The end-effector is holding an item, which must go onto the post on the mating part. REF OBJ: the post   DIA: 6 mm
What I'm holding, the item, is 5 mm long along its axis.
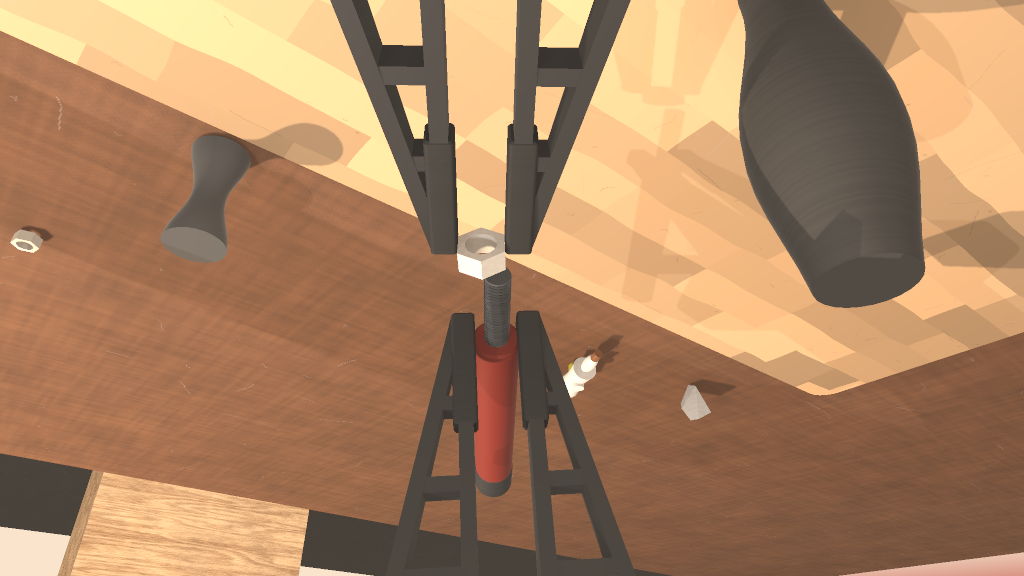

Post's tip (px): (497, 275)
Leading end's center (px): (482, 263)
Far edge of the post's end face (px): (497, 264)
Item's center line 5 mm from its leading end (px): (481, 244)
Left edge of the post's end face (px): (483, 274)
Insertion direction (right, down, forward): [-0.03, 0.64, 0.77]
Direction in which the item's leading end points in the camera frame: [0.03, 0.74, 0.68]
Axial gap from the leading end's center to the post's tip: 2.2 mm
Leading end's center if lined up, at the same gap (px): (497, 268)
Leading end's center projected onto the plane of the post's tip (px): (482, 269)
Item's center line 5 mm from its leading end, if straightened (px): (482, 246)
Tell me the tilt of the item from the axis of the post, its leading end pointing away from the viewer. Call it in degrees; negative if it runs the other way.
-8
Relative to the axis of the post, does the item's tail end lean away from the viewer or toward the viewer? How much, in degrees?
Away, 8°
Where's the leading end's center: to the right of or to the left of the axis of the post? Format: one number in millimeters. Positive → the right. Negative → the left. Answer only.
-3.2
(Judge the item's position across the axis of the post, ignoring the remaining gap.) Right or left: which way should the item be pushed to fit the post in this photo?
It should be pushed to the right.
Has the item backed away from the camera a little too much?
Yes
